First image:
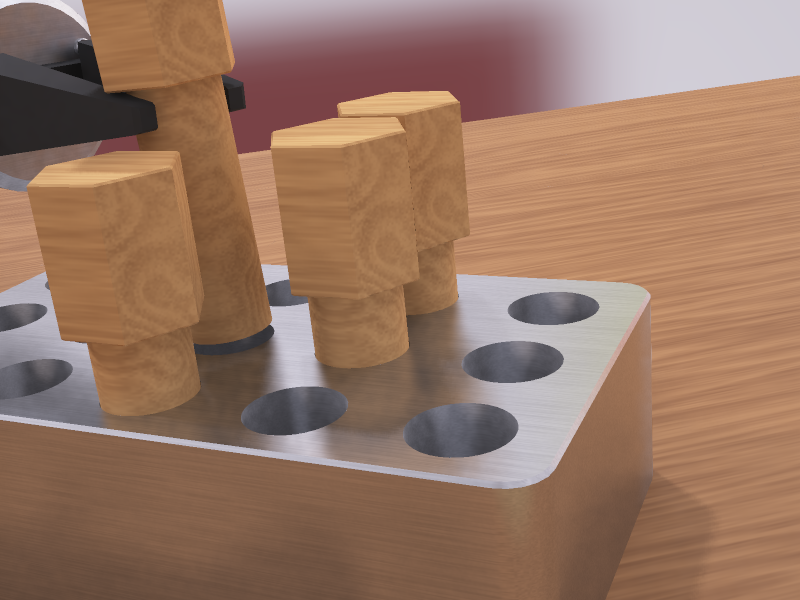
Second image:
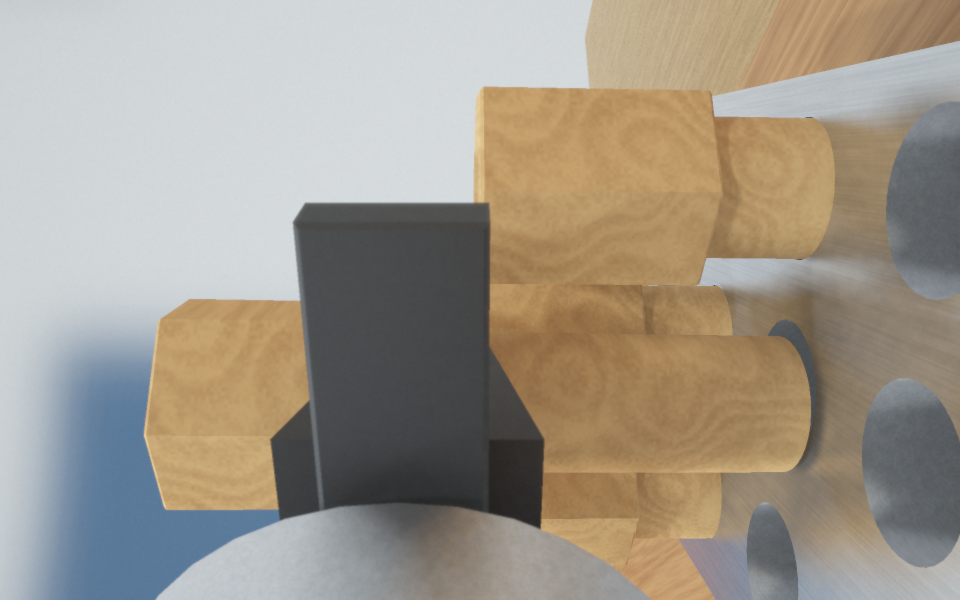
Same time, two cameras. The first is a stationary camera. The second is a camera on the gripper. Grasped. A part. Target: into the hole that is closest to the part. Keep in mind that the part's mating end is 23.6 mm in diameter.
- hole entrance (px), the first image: (229, 336)
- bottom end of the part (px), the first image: (228, 326)
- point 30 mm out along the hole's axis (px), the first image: (211, 228)
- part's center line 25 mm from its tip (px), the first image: (208, 238)
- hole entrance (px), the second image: (785, 387)
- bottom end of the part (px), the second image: (777, 403)
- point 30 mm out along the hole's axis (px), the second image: (616, 386)
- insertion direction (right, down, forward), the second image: [1.00, 0.01, 0.04]
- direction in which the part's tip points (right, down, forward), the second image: [1.00, 0.02, 0.09]
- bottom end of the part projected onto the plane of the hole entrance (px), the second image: (787, 403)
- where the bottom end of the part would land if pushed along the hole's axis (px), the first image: (229, 332)
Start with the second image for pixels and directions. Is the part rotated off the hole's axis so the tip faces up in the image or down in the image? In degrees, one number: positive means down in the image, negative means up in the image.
0
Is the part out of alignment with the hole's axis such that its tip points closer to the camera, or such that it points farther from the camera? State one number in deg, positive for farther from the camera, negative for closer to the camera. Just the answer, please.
3
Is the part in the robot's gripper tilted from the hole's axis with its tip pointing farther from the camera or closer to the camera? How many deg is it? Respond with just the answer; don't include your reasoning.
3 degrees farther
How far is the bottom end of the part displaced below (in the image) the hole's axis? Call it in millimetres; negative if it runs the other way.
2.8
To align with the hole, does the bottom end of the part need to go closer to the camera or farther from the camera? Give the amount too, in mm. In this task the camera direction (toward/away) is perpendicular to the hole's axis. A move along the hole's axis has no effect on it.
0.7 mm farther
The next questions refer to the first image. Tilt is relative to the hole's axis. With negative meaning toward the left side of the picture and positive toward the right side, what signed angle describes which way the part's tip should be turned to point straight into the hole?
-3°
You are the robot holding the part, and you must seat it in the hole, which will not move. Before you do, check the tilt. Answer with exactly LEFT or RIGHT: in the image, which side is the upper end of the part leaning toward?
LEFT
